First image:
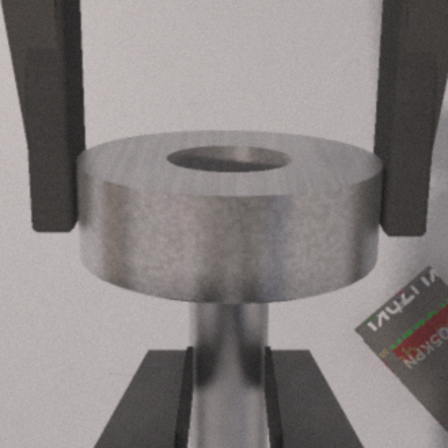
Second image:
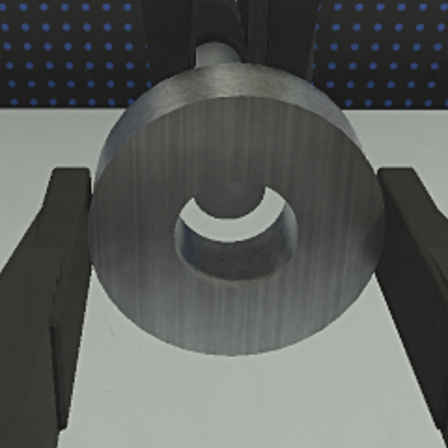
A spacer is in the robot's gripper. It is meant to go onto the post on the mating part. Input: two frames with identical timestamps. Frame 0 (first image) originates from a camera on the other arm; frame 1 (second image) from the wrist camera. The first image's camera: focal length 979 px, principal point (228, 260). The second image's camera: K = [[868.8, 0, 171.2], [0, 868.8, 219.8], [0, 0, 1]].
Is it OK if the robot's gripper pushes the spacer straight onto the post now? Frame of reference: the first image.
No. Tilt the spacer's rear end 5° away from the viewer, pivoting on its leading end. Then guide it straight on.
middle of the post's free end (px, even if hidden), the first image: (228, 267)
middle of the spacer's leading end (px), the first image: (228, 252)
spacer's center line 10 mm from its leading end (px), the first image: (229, 179)
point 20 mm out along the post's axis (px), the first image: (228, 117)
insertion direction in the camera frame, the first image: [0.00, 0.97, 0.23]
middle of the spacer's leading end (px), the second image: (230, 192)
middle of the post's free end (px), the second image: (228, 189)
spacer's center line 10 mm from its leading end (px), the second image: (234, 226)
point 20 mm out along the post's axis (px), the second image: (239, 269)
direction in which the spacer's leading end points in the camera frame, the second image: [0.00, -0.48, 0.88]
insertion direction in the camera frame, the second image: [-0.01, -0.55, 0.84]
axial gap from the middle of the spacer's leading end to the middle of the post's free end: 2 mm
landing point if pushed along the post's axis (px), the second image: (229, 185)
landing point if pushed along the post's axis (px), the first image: (228, 268)
